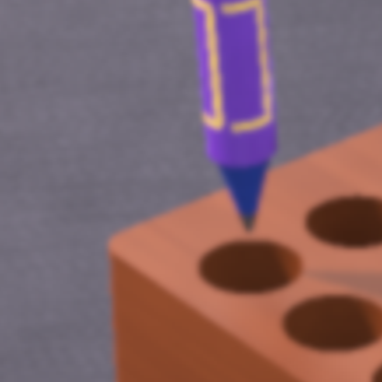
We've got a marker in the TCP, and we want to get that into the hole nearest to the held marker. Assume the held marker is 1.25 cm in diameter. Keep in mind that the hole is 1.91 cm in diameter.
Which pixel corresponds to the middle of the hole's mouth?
(250, 266)
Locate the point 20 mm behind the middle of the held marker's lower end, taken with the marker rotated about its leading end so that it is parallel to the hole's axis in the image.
(246, 133)
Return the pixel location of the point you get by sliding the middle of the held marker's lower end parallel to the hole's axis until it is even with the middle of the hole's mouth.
(250, 264)
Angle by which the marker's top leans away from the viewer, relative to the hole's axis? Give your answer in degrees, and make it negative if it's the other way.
+1.4
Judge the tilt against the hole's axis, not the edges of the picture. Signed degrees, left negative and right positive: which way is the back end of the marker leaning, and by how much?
-2.8°
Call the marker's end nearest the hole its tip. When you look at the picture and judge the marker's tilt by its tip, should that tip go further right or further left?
The tip should go further left.
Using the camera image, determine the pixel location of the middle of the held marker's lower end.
(249, 230)
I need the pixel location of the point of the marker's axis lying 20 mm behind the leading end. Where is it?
(241, 132)
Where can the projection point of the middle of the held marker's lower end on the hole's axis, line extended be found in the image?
(249, 232)
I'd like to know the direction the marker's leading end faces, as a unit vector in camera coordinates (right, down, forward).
[0.09, 0.88, 0.47]
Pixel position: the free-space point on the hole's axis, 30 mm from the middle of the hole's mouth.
(246, 120)
